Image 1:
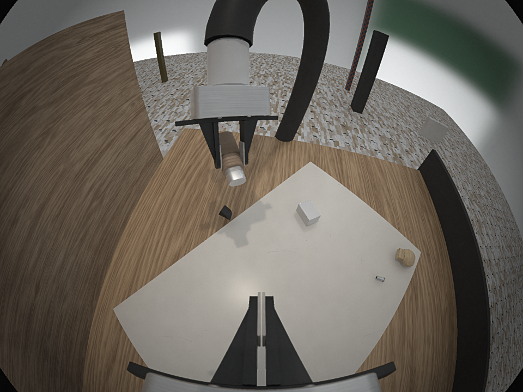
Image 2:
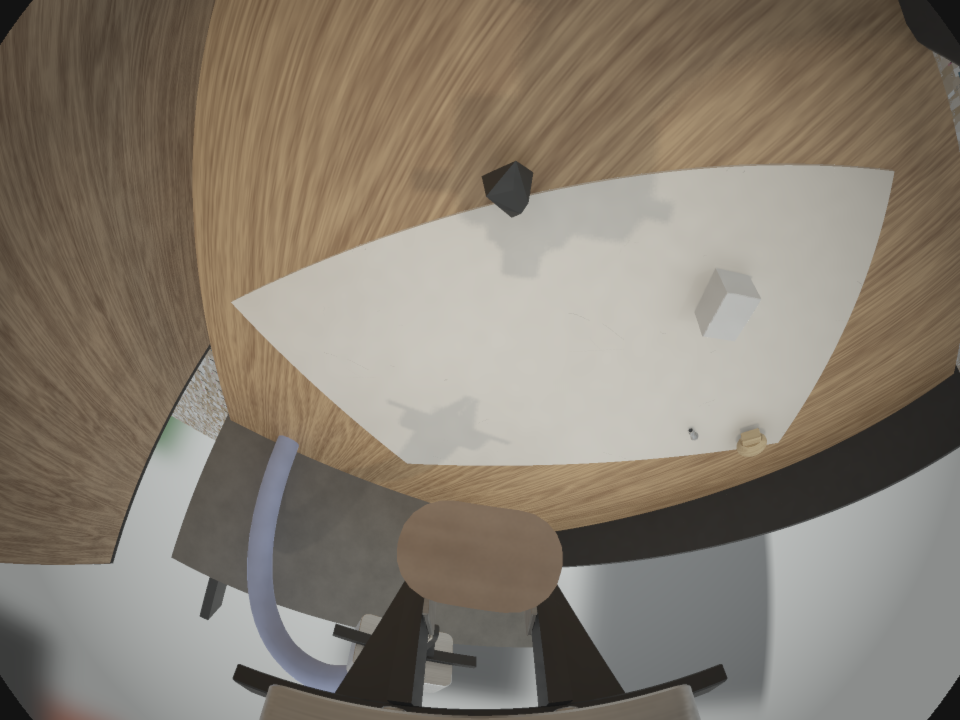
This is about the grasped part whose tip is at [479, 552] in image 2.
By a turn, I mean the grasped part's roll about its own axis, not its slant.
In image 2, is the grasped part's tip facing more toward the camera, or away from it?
away

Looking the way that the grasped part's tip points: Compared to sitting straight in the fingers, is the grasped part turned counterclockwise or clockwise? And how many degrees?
clockwise, 9.1 deg

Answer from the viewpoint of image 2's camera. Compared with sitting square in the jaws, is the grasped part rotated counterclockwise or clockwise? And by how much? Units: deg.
clockwise, 9.1 deg

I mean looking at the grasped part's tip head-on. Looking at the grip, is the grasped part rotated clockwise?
no
